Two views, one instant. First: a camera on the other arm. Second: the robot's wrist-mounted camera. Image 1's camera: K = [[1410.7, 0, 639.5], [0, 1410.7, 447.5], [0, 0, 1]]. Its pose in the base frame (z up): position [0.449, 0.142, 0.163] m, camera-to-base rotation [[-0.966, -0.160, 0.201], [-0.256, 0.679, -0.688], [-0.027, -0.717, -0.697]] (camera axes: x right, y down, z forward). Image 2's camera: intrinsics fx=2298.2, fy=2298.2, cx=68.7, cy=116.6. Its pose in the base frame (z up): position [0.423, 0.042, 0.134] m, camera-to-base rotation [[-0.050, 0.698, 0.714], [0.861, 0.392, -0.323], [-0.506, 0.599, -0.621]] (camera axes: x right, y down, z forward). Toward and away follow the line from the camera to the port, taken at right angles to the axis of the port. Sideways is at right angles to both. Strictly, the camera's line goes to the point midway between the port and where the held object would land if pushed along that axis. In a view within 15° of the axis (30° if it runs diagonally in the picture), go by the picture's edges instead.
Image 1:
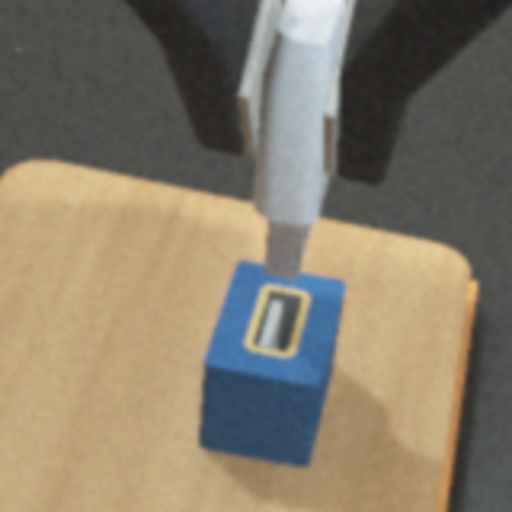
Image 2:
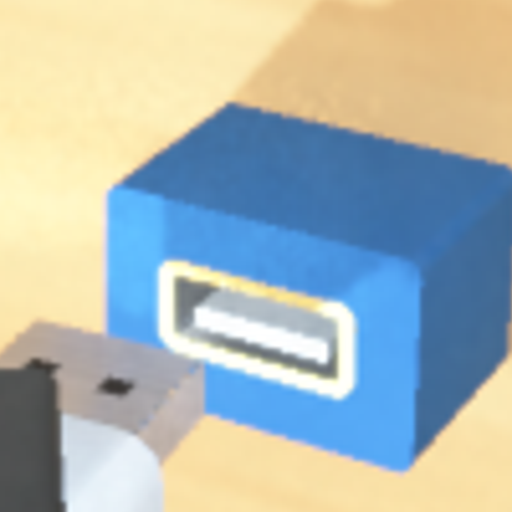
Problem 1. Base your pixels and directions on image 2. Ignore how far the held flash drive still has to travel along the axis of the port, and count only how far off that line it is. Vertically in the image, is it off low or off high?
High
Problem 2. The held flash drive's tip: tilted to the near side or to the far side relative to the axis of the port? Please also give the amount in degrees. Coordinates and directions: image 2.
far side, 3 degrees
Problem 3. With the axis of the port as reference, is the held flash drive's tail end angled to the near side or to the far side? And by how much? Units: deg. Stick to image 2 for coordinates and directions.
near side, 3 degrees
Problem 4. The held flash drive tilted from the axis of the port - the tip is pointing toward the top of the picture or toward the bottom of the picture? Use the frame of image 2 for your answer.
up
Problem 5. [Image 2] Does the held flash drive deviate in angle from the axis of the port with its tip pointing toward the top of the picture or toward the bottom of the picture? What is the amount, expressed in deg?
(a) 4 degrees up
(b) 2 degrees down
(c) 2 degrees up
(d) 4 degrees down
a
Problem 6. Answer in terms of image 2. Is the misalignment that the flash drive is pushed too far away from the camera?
Yes
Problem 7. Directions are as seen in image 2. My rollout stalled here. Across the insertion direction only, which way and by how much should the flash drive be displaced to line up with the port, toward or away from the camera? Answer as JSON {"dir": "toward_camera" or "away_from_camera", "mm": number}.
{"dir": "toward_camera", "mm": 3.7}
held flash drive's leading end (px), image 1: x=288, y=249
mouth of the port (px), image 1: x=278, y=320
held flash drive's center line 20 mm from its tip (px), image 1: x=299, y=131
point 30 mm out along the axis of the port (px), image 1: x=299, y=136
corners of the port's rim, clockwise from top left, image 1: x=268, y=288, x=304, y=296, x=288, y=353, x=251, y=346
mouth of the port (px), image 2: x=255, y=327
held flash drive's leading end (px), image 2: x=119, y=366
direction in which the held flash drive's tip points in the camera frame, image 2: [0.46, -0.37, 0.81]
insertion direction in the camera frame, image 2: [0.53, -0.35, 0.77]
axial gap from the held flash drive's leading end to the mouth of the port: 8.3 mm
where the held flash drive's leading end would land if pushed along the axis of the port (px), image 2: x=184, y=311
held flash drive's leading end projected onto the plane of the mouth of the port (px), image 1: x=283, y=295
